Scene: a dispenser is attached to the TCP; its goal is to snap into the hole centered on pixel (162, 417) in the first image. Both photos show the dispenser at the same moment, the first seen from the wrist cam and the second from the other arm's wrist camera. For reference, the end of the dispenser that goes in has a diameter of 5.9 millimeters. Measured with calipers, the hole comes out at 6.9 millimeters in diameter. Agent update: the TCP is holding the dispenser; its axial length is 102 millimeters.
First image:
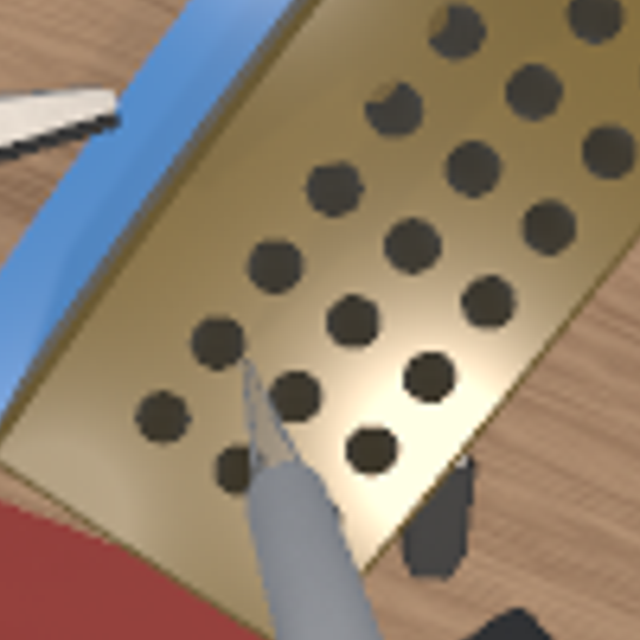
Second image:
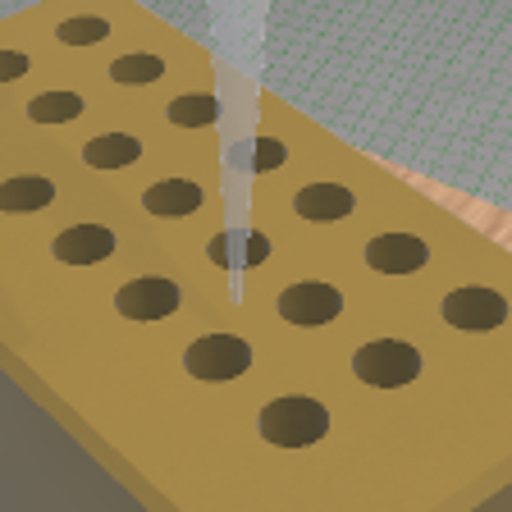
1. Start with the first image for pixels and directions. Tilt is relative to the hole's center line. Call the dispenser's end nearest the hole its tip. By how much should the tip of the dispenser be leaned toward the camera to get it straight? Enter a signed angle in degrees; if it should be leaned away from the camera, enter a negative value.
-1.7°

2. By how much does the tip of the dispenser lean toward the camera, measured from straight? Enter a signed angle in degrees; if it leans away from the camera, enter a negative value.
1.7°

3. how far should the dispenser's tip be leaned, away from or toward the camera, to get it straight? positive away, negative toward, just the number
+1.7°

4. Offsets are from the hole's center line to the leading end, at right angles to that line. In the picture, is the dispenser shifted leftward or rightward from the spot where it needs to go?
It's shifted rightward.

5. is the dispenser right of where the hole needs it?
yes

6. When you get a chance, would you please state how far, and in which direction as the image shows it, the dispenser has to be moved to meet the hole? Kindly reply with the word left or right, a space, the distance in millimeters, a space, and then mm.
left 9.0 mm

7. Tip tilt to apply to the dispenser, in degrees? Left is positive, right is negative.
-6.7°

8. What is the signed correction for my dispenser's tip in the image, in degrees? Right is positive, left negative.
6.7°

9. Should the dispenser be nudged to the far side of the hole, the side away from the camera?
Yes
